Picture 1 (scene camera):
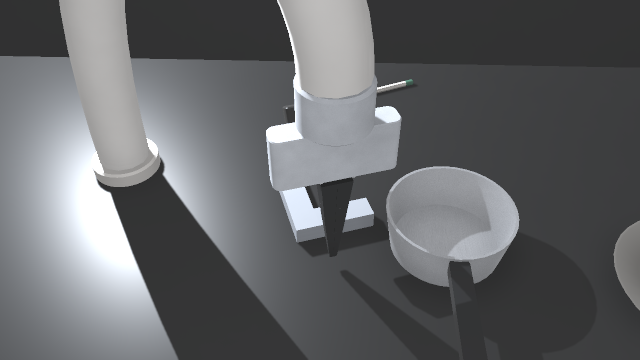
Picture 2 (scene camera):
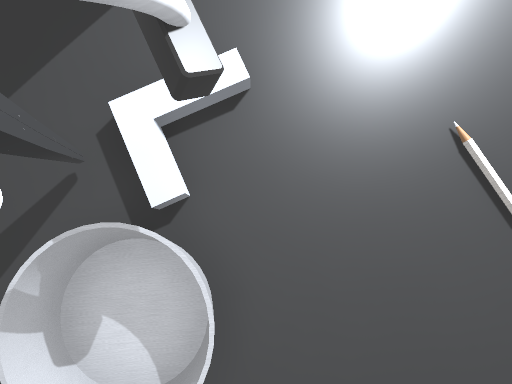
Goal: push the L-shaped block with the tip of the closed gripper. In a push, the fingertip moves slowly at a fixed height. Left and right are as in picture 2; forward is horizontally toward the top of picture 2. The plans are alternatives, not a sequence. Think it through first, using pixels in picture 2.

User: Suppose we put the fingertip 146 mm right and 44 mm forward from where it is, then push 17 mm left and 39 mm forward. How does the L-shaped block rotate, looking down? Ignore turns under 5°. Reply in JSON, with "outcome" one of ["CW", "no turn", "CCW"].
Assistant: Center of mass: (172, 120)
Path: (250, 108) to (232, 65)
Looking along the push, its line passes 67 mm right of the center of mass.
Pushing on the right turns it counterclockwise.
Answer: {"outcome": "CCW"}

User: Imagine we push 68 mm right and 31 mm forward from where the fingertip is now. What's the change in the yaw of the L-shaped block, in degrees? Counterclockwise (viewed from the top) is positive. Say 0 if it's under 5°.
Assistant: Center of mass: (172, 120)
Path: (81, 158) to (162, 123)
The line of the push goes through the center of mass.
That leaves almost no lever to turn it.
Answer: 0

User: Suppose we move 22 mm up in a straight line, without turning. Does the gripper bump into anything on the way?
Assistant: Path of the gripper's tip: (81, 158) to (67, 152)
Height above the table: 13 mm to 34 mm
Nothing is in the way.
Answer: No.
